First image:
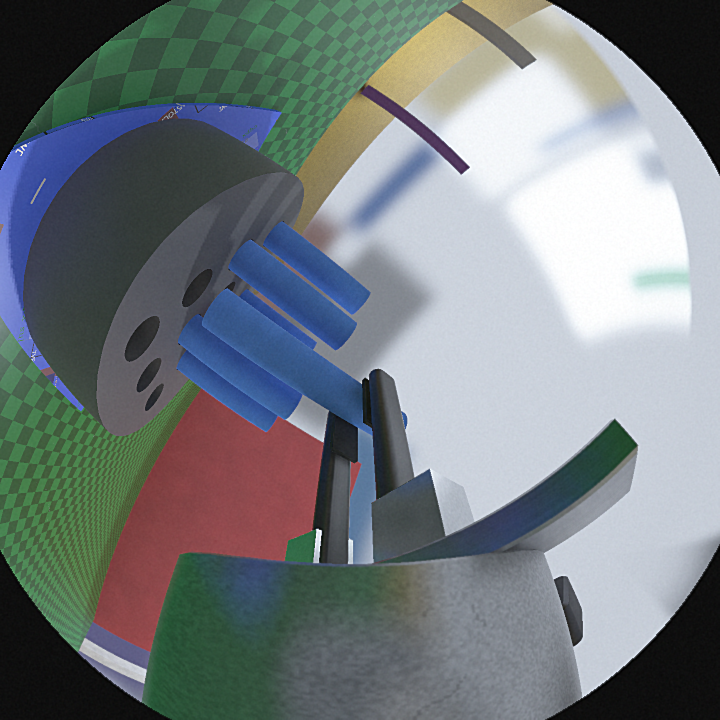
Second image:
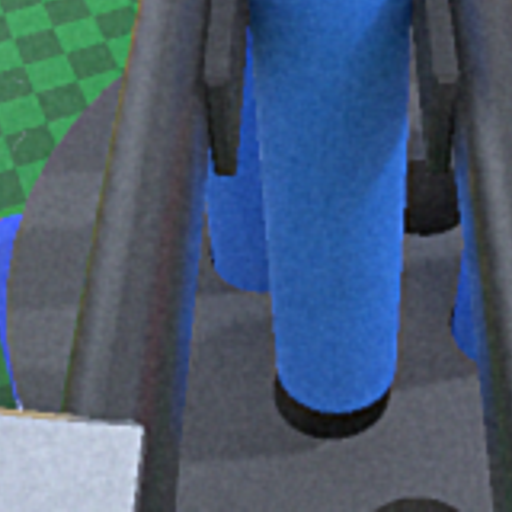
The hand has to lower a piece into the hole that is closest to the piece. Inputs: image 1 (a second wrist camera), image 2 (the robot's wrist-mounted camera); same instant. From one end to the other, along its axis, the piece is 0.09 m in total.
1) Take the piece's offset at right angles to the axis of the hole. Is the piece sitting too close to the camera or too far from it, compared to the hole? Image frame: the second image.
Too close
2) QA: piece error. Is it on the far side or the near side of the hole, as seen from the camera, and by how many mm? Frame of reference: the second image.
Near side, 2 mm
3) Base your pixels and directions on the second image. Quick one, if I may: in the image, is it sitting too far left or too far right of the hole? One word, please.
right
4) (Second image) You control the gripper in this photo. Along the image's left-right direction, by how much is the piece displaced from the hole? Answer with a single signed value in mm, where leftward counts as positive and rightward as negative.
-1 mm
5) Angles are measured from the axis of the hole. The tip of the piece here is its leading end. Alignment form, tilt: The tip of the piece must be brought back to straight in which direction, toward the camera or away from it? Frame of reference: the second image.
The tip must be brought back 2.6° away from the camera.
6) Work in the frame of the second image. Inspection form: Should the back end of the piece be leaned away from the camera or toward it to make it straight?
The back end should be leaned 2.6° toward the camera.
